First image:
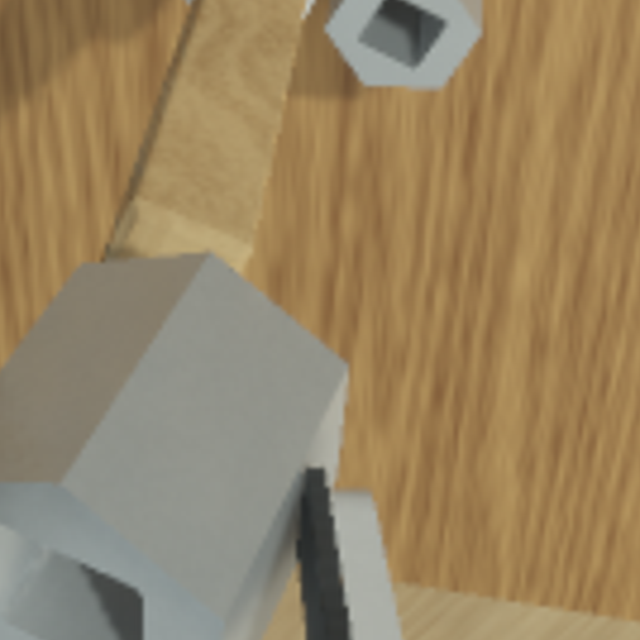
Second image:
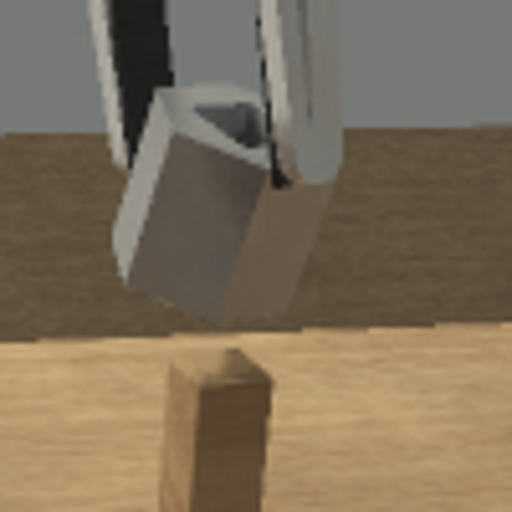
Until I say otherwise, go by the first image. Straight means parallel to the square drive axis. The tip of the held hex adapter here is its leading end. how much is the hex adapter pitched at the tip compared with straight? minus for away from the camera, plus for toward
+6°
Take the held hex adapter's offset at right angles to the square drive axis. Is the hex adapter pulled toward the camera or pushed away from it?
pulled
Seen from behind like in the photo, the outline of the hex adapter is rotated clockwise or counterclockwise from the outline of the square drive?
counterclockwise
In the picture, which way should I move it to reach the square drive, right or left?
left
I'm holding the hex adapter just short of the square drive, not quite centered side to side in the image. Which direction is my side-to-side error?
Rightward.
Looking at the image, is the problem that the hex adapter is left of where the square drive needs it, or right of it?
It's right of it.
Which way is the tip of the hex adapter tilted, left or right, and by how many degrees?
Right, 14 degrees
